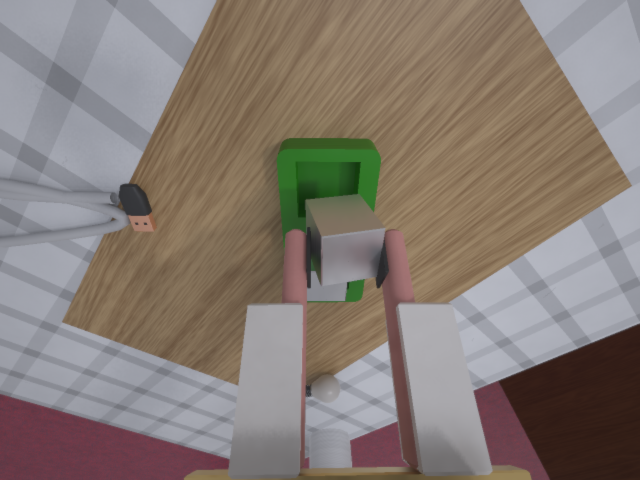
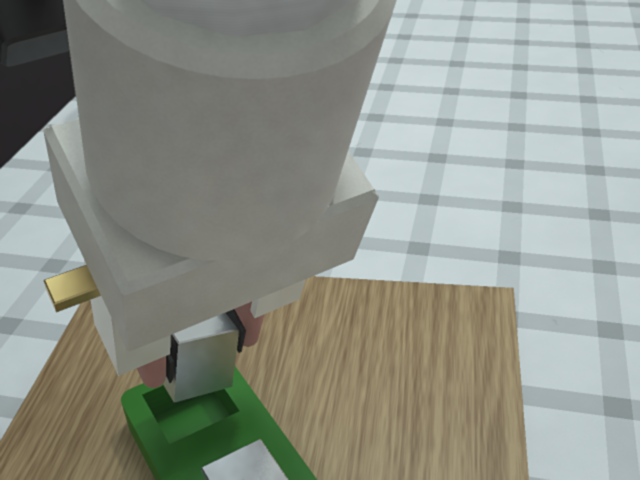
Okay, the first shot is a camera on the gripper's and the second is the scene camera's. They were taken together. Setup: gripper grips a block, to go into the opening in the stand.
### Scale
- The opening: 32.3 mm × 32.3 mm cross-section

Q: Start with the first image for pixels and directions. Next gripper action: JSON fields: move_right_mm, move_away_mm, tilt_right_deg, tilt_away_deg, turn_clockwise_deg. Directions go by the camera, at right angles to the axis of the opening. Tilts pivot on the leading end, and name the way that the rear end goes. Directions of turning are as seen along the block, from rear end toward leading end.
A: {"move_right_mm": -0.9, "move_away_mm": -5.2, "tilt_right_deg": -13, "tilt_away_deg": -1, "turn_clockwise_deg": 0}
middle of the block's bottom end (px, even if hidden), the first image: [331, 220]
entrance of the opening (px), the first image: [327, 191]
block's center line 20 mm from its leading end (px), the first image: [344, 244]
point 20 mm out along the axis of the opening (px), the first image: [328, 210]
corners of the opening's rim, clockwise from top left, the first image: [295, 161], [360, 161], [355, 217], [297, 217]
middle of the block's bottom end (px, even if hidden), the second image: [191, 376]
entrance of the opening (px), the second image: [190, 402]
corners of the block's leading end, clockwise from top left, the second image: [152, 365], [206, 352], [230, 387], [174, 402]
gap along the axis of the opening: 20 mm
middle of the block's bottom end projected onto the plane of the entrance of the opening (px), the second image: [197, 408]
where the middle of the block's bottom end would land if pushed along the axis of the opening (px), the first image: [329, 200]
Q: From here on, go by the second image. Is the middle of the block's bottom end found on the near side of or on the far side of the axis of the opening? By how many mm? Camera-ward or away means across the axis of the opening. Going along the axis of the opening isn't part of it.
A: 5 mm to the near side
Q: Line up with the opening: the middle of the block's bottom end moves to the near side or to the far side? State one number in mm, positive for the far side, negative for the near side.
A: 5
